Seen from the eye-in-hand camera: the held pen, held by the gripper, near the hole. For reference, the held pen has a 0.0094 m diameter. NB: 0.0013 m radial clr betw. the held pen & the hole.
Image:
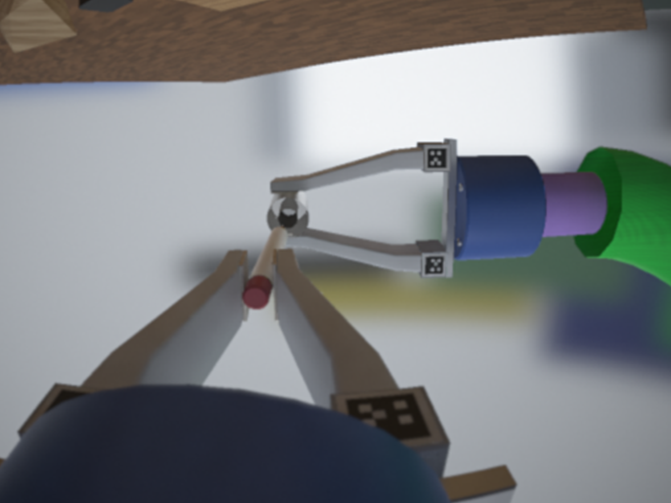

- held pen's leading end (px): (282, 226)
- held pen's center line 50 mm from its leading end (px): (274, 249)
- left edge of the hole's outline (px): (277, 218)
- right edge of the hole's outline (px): (297, 218)
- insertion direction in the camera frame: [0.01, -0.12, 0.99]
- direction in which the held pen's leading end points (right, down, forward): [0.06, -0.09, 0.99]
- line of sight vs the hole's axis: 13°

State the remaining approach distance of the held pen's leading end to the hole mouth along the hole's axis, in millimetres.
Unclear when looking along the axis: about 0 to 15 mm. A side view would settle it.
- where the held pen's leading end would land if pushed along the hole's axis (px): (283, 223)

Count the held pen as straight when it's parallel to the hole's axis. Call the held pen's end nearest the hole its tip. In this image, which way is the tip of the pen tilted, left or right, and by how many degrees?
Right, 2 degrees

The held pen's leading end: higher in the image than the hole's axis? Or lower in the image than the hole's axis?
lower

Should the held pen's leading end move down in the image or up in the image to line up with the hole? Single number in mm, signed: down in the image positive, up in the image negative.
-3

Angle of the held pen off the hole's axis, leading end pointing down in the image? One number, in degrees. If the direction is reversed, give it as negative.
2
